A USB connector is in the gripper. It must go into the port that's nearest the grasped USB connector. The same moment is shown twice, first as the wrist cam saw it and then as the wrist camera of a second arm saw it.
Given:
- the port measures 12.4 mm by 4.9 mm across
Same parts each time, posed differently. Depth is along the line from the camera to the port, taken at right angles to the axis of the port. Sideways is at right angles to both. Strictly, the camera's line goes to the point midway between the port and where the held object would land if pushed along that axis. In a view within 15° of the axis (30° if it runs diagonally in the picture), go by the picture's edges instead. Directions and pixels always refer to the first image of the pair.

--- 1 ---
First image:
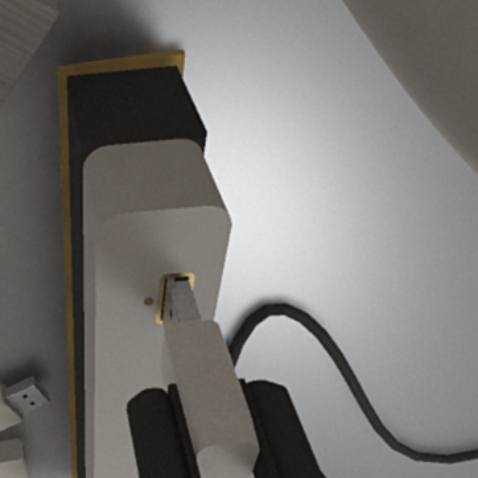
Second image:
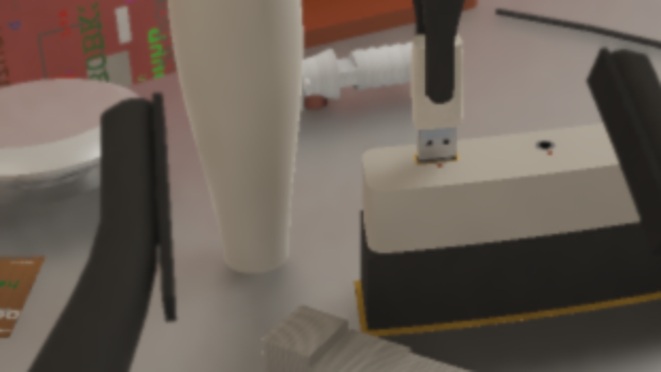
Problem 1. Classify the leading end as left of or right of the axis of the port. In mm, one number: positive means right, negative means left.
0.0
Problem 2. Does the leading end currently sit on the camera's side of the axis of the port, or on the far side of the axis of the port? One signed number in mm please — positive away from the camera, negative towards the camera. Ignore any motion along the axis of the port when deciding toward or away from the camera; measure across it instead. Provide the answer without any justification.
0.0
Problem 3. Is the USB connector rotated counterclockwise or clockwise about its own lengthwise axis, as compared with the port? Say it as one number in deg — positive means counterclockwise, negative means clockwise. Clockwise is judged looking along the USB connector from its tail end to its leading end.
0

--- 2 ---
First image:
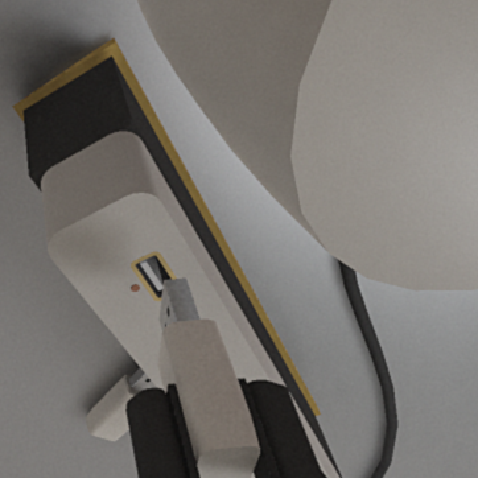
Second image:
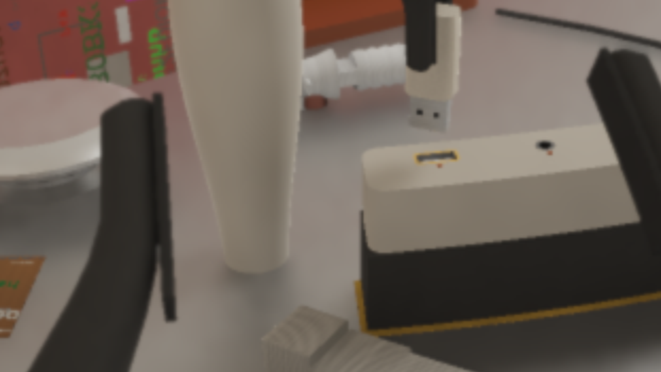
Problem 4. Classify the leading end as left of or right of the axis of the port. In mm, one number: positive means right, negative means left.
1.8
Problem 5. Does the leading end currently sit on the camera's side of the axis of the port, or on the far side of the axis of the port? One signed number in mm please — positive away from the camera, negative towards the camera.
-2.5
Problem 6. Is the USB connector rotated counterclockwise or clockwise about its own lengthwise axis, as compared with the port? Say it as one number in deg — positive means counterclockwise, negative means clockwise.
-28
